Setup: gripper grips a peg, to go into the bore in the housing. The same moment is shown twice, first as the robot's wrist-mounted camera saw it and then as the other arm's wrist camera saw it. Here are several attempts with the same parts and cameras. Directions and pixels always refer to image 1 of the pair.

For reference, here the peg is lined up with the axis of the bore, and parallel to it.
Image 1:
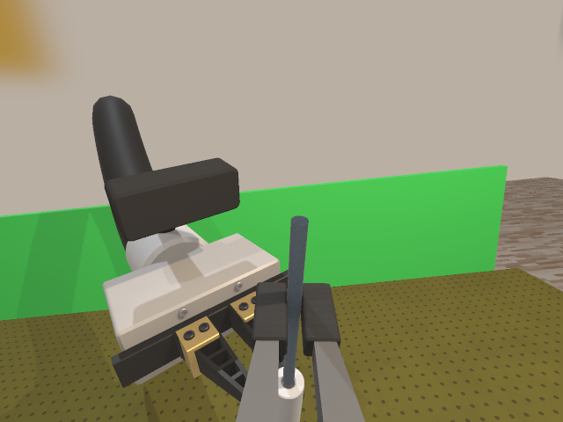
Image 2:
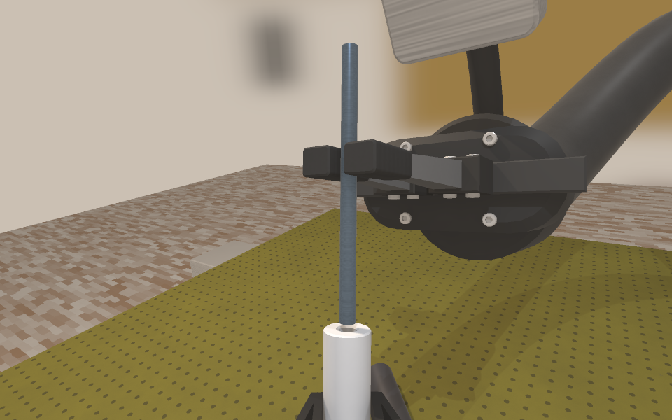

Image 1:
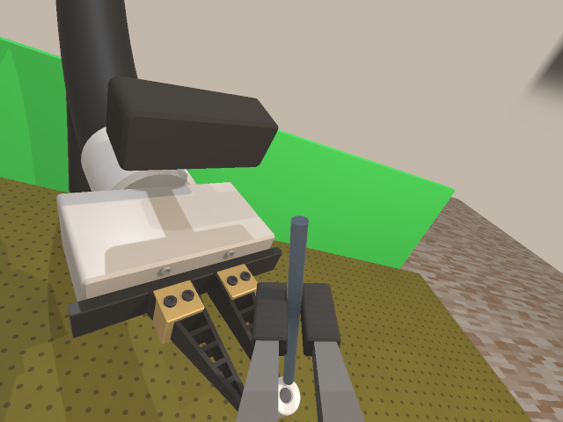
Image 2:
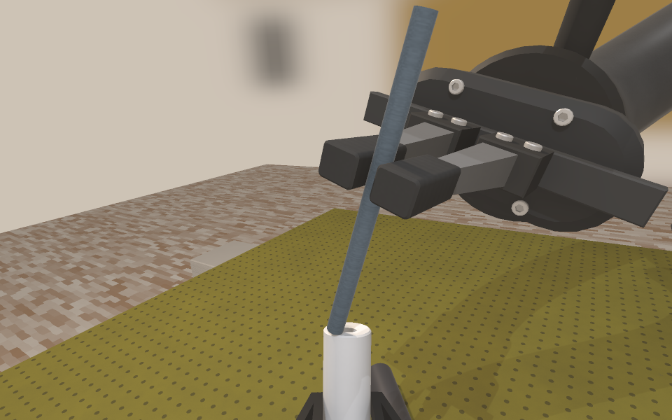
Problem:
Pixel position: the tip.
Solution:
(288, 379)
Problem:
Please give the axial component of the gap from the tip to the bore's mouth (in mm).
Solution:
1.1 mm

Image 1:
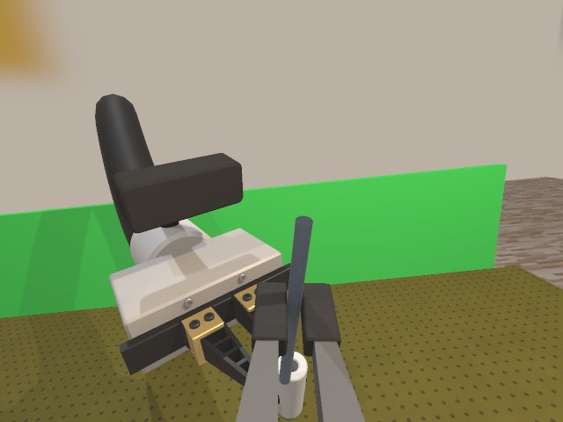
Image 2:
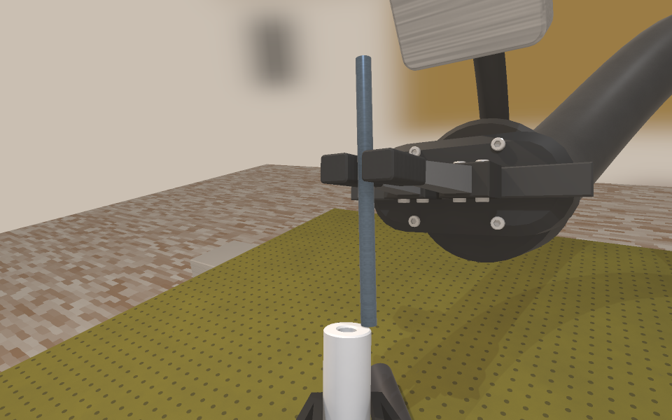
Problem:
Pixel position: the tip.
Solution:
(284, 378)
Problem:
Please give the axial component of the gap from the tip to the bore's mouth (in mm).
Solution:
0.2 mm

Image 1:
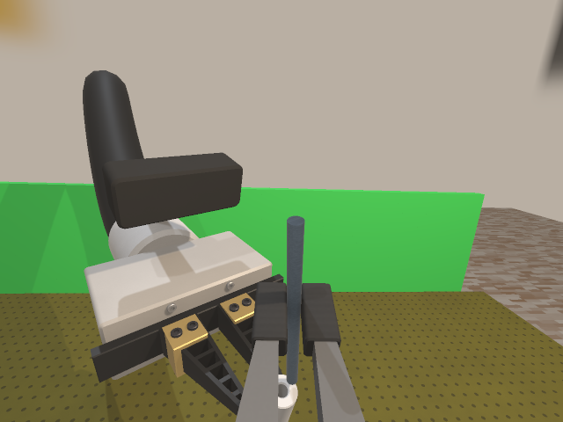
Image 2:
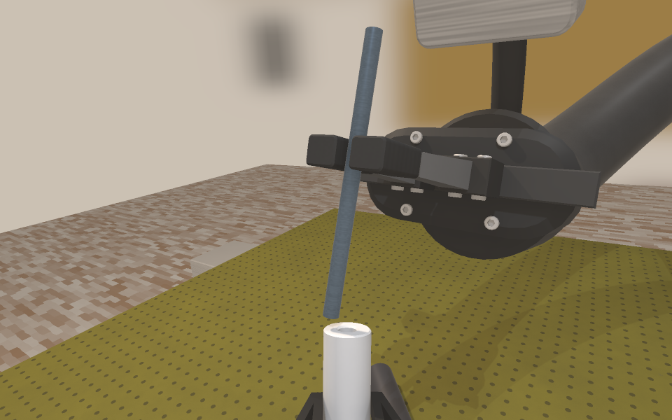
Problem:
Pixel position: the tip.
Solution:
(292, 379)
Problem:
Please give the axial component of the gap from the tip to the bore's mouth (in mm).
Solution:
3.3 mm
